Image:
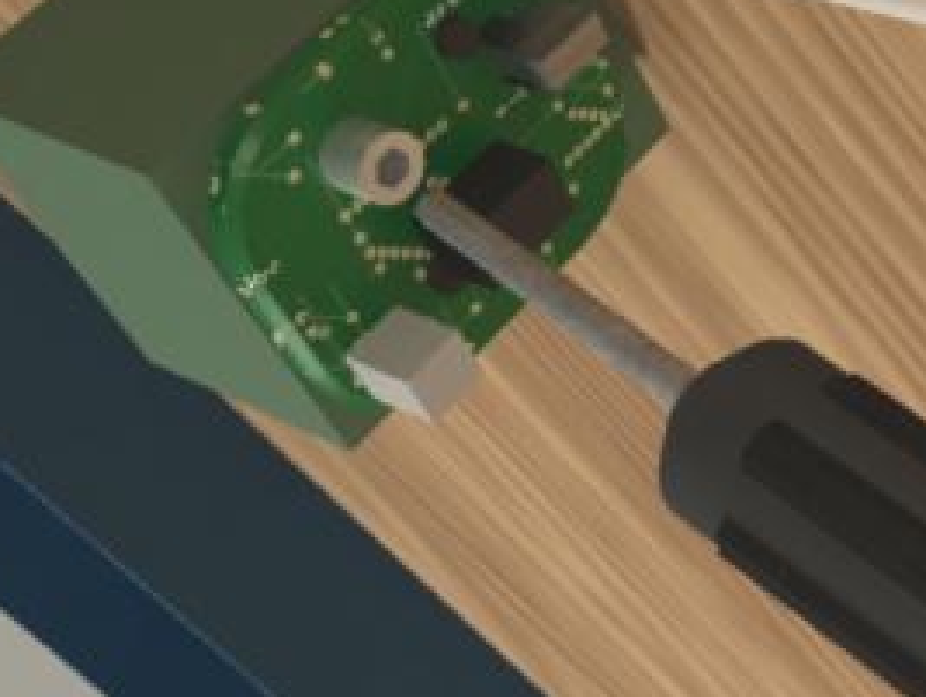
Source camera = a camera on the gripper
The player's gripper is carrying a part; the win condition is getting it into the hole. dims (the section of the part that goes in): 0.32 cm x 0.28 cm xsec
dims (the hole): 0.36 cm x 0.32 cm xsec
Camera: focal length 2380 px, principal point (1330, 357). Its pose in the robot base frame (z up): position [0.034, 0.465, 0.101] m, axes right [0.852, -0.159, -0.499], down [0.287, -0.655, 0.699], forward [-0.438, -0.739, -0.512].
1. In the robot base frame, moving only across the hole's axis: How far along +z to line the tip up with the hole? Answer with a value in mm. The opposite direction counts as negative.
-2.0

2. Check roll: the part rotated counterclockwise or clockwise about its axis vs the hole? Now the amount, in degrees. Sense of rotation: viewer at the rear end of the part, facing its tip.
18° clockwise

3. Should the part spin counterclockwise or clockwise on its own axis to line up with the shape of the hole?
counterclockwise

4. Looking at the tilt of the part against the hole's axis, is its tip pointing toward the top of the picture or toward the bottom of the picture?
up

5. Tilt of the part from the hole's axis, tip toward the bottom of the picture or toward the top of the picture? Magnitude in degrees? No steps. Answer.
11° up

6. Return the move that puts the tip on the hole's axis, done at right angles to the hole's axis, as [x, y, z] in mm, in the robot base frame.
[0.0, 0.0, -2.0]

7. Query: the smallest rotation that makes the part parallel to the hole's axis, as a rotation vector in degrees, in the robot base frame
[0, 9, 6]

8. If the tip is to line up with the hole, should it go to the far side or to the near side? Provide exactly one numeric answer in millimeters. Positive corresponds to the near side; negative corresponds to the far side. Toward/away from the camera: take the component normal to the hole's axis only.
-1.0
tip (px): (430, 205)
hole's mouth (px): (392, 168)
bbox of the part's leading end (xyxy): [413, 188, 447, 223]
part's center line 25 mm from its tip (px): (635, 353)
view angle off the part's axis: 45°
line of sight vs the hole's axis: 42°

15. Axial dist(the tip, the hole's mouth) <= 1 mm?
no
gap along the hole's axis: 6.5 mm
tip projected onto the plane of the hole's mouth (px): (374, 184)
